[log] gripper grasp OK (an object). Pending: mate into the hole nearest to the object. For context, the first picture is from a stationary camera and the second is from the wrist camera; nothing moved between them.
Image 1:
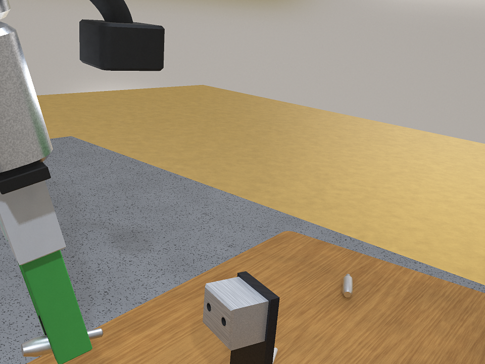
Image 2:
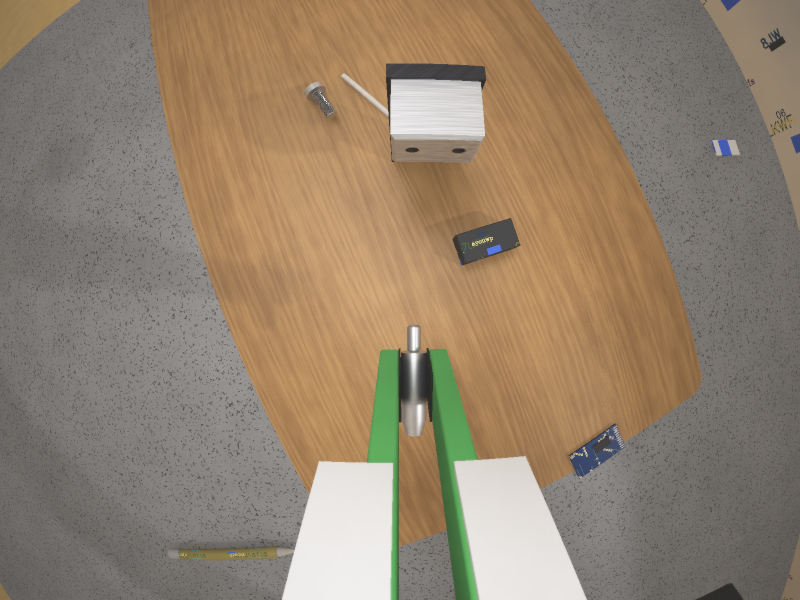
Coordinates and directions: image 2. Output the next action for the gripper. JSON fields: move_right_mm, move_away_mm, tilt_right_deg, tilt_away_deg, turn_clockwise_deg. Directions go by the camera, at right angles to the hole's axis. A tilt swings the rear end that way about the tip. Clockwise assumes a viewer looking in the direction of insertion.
{"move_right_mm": 0.0, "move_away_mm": -0.1, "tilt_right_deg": 0, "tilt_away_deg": 0, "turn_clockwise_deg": 0}
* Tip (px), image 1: [102, 332]
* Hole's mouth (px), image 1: [208, 307]
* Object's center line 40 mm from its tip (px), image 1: [33, 347]
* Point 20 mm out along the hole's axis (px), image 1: [182, 313]
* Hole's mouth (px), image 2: [412, 149]
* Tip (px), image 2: [413, 324]
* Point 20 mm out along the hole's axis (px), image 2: [412, 194]
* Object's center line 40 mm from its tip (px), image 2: [413, 419]
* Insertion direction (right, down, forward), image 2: [-0.01, -1.00, 0.00]
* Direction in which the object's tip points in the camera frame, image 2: [0.00, -1.00, 0.01]
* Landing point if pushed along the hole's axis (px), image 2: [412, 150]
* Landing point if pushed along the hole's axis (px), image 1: [208, 307]

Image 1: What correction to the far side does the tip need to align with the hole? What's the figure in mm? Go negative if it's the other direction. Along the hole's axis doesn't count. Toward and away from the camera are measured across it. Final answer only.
-0.1
